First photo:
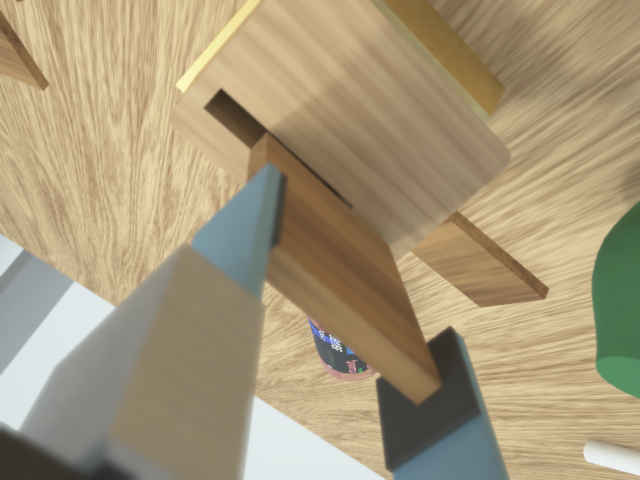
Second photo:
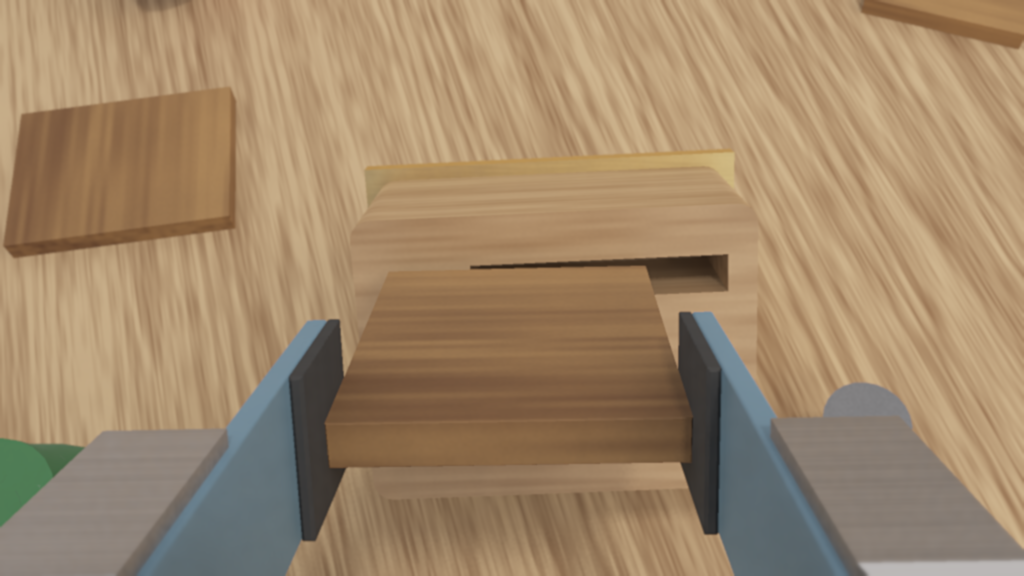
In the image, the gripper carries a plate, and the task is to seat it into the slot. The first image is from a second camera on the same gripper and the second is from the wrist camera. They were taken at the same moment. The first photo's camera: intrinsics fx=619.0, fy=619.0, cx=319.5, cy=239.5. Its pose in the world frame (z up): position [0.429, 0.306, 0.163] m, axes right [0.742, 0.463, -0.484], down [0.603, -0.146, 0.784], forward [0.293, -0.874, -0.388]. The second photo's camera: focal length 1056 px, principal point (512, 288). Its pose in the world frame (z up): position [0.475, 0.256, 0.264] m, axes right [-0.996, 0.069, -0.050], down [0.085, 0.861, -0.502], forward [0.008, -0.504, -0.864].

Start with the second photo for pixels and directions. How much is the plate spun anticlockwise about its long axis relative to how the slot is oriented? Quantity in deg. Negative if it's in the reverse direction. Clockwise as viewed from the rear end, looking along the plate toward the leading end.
-1

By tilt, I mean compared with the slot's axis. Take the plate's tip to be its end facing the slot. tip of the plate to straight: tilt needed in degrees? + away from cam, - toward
+3°

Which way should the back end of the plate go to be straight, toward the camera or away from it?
Toward the camera, by 3°.
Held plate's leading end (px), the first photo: (322, 199)
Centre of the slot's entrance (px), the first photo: (281, 159)
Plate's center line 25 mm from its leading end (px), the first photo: (329, 235)
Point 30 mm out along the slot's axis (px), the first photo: (278, 200)
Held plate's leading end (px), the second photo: (517, 285)
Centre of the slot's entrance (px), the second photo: (599, 278)
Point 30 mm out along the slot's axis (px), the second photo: (609, 326)
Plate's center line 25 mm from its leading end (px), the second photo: (514, 331)
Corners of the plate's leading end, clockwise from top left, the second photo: (388, 271), (645, 265), (644, 298), (391, 304)
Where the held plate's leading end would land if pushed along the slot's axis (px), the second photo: (517, 281)
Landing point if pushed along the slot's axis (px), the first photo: (322, 195)
